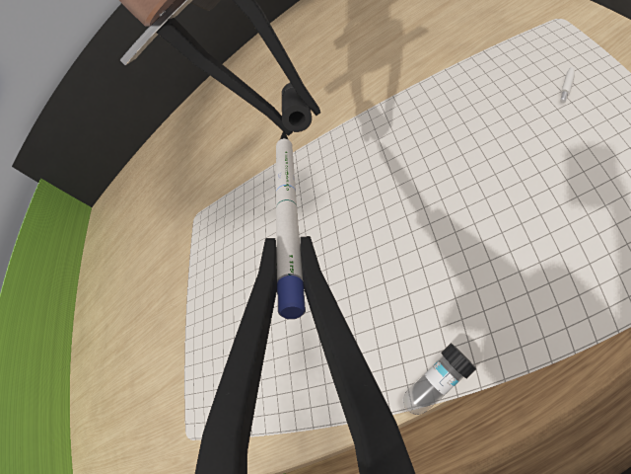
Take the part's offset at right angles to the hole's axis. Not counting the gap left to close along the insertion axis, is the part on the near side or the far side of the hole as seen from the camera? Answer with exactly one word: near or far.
far
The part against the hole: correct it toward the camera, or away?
toward the camera
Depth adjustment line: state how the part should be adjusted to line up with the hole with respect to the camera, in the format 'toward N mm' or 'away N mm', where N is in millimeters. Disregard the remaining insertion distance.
toward 3.6 mm
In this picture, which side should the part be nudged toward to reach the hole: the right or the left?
It should be nudged toward the right.
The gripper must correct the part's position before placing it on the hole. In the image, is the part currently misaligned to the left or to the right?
To the left
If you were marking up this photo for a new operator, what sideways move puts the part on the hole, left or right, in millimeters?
Right, 9.9 mm
